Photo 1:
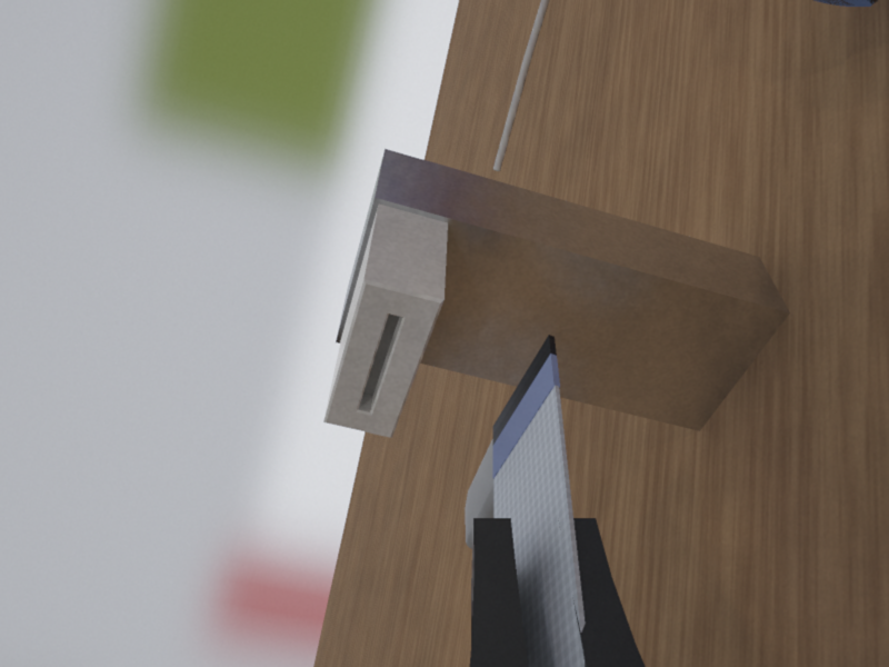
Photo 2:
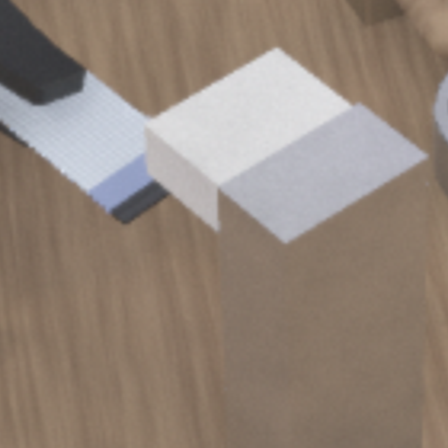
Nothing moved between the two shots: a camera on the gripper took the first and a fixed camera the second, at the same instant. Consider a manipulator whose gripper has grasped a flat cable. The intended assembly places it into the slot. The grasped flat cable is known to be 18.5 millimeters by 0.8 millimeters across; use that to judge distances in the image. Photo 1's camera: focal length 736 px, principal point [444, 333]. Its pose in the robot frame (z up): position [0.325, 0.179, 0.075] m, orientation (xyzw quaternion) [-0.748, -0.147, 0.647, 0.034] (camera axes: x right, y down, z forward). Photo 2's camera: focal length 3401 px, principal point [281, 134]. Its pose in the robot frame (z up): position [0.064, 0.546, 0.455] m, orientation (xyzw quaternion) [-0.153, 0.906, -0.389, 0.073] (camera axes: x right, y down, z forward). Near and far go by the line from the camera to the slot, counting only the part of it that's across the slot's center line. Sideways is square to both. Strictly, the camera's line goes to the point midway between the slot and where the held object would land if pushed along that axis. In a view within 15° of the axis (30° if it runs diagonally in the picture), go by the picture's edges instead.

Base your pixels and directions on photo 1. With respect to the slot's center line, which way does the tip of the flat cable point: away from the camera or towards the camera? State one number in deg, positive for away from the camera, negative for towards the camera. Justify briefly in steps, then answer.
If it were straight, the flat cable would be seen about 43° from end-on
It's seen about 41° from end-on
Its back end leans 43 - 41 = 2° towards the camera, so its tip points away from the camera
So: 2
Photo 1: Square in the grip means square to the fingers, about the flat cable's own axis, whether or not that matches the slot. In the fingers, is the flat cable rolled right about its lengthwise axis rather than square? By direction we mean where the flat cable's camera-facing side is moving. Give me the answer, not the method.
yes
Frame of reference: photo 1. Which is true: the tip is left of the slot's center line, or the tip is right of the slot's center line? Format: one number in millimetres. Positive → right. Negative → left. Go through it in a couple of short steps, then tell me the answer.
Tip at [522, 383], slot at [379, 367]
Gap along the axis ≈ 4.3 mm
Pushed straight in, it lands at [520, 363]
Its miss has a component of 141.2 px right
Scale that way ≈ 6.92 px/mm
Offset = 141.2 / 6.92 = 20.4 mm
So: 20.4
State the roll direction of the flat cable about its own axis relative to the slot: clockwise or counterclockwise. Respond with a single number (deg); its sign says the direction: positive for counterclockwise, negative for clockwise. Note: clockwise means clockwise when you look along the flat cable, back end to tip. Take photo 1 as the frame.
-4
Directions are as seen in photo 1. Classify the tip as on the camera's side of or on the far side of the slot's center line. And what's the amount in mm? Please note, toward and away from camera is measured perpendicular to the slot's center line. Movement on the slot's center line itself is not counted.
camera's side, 1.8 mm
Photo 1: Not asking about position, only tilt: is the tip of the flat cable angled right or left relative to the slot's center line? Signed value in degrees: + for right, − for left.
1
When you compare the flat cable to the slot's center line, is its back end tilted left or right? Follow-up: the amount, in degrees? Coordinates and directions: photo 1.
left, 1 degree
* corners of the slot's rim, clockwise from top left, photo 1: [388, 315], [402, 318], [370, 413], [357, 411]
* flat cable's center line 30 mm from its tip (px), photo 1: [531, 569]
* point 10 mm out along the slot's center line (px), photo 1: [371, 417]
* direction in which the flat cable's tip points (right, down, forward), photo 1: [0.05, -0.61, 0.79]
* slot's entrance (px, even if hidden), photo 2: [210, 108]
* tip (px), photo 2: [165, 196]
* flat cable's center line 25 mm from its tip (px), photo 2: [73, 119]
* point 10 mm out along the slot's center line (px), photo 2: [173, 78]
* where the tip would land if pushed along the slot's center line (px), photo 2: [181, 209]
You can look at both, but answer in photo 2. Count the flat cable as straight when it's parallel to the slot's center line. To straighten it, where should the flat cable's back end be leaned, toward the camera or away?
It should be leaned away from the camera.
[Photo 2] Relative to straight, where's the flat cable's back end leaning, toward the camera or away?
It's leaning toward the camera.
